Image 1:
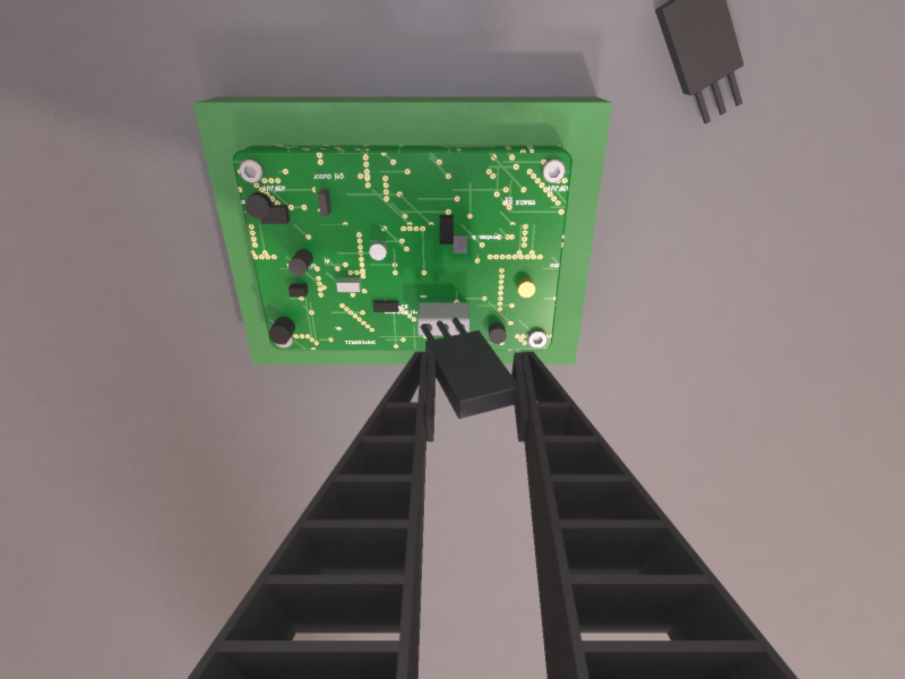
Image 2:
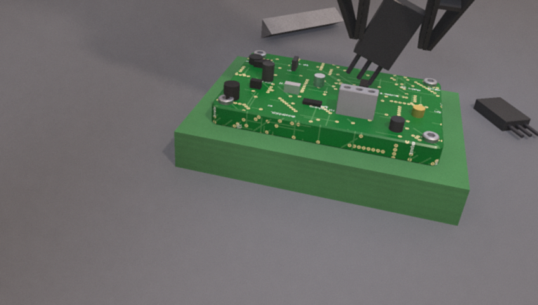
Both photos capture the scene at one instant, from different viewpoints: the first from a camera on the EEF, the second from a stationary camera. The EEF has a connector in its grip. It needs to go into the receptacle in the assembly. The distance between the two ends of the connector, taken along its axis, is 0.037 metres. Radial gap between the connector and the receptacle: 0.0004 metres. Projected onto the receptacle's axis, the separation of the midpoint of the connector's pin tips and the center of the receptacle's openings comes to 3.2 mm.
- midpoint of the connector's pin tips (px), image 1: (439, 323)
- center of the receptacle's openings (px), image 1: (443, 327)
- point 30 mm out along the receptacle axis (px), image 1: (442, 383)
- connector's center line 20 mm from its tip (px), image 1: (463, 362)
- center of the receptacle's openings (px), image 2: (359, 88)
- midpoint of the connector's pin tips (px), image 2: (358, 78)
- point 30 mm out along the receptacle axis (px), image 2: (371, 18)
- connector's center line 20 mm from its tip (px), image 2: (383, 40)
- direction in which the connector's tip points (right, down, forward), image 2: [-0.38, 0.65, 0.65]
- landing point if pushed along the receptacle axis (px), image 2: (357, 85)
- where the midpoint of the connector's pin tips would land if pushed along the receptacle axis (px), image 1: (439, 318)
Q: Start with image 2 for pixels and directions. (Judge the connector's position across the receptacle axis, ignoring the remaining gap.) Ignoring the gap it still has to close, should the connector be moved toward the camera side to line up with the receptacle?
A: Yes
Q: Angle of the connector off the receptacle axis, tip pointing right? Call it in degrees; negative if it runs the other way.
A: -20.6
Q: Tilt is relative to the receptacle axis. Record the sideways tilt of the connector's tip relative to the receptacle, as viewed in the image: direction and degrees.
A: Left, 20.6°
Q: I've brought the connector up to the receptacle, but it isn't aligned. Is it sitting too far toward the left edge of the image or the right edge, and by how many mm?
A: The left edge, 1 mm
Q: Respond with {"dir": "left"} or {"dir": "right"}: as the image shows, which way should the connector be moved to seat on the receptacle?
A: {"dir": "right"}
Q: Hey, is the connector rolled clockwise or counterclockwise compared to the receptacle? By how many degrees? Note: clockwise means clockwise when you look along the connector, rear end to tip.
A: 0.0°
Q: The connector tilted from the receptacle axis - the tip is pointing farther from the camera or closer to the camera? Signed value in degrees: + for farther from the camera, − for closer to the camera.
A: 7.6
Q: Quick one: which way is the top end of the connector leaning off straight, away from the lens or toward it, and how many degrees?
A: Toward the lens, 7.6°
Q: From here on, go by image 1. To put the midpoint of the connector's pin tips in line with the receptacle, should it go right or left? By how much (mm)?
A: 1 mm right
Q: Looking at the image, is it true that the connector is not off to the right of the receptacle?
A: Yes
